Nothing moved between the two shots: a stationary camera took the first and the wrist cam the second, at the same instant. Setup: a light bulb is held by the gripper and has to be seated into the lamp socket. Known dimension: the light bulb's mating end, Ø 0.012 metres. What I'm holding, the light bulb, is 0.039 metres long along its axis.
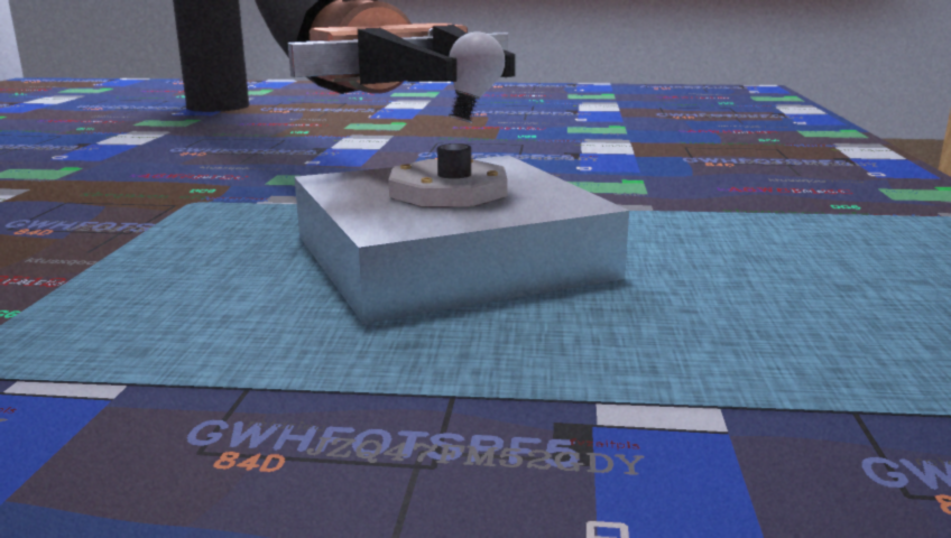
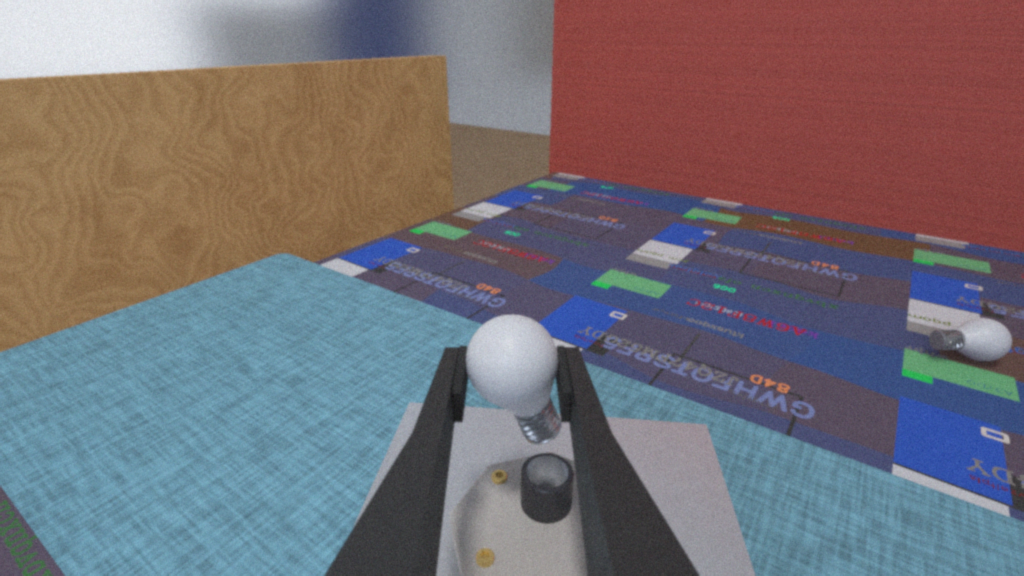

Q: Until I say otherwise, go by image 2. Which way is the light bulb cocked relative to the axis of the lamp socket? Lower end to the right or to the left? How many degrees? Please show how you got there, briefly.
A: Lower end at (543, 430)
30 mm back along its center line: (507, 351)
If it were straight, that would be at (546, 344)
The difference has a component of 37.8 px to the left
At about 3.71 px/mm, that's 37.8 / 3.71 = 10.2 mm
Its tail end leans asin(10.2 / 30) = 20° that way, so its lower end points to the right
Final answer: 20° right

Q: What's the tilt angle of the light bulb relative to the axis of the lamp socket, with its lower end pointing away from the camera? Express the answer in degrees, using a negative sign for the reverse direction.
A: 3

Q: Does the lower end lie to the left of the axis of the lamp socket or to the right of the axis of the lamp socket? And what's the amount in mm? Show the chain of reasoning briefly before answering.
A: Lower end at (543, 430), lamp socket at (547, 471)
Gap along the axis ≈ 12.8 mm
Pushed straight in, it lands at (542, 462)
Its miss has a component of 5.6 px to the left
Scale that way ≈ 3.31 px/mm
Offset = 5.6 / 3.31 = 1.7 mm
Final answer: 1.7 mm left
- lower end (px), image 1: (460, 119)
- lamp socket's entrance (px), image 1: (454, 146)
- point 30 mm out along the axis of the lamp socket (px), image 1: (453, 80)
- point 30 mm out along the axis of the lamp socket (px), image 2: (550, 390)
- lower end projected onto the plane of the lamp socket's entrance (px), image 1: (460, 147)

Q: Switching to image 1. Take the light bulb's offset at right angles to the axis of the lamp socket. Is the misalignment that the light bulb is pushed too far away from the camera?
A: No

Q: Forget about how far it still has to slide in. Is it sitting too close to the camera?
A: Yes
